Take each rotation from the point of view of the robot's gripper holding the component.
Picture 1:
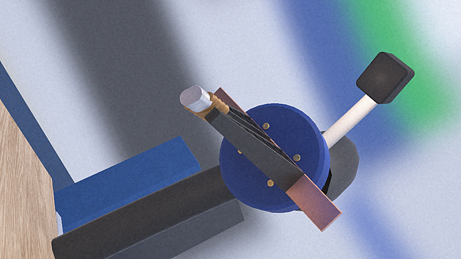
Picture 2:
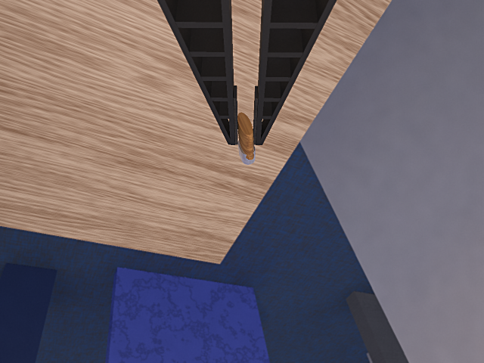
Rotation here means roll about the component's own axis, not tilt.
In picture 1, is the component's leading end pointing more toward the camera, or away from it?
toward
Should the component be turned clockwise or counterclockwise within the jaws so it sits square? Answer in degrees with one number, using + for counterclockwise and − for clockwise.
-21
